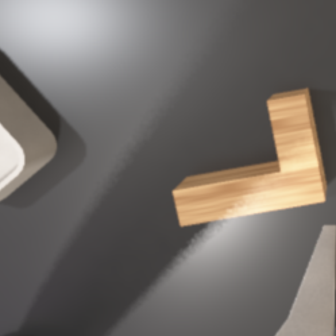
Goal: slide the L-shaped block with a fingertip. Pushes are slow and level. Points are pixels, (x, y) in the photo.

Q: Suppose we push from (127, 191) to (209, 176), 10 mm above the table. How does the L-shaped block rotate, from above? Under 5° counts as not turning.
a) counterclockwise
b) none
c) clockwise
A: b
